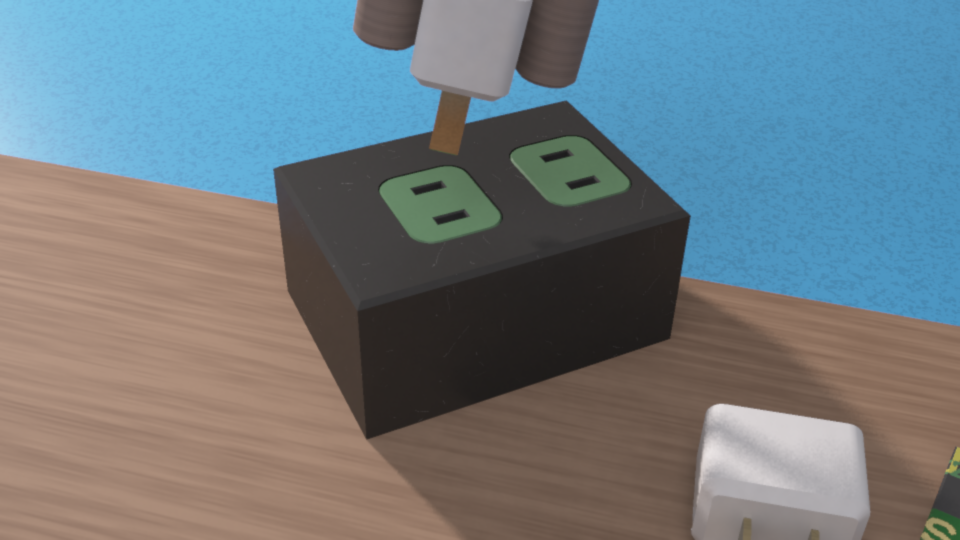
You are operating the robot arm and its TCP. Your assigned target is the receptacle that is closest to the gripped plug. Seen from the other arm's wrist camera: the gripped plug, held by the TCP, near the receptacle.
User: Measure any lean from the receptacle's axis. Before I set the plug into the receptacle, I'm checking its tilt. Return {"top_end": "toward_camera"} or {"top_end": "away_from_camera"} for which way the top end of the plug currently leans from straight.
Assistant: {"top_end": "away_from_camera"}
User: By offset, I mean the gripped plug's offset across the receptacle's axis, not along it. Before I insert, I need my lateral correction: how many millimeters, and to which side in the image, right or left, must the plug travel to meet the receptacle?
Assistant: 1.5 mm, left
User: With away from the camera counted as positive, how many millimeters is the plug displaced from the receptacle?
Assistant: 2.3 mm
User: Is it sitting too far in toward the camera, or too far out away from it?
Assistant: Too far out away from it
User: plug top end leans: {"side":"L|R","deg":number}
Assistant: {"side":"R","deg":12}
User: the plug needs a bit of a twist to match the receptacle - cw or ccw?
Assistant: ccw
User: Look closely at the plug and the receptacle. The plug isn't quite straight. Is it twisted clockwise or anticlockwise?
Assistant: clockwise
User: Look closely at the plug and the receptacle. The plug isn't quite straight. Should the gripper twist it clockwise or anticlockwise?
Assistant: anticlockwise
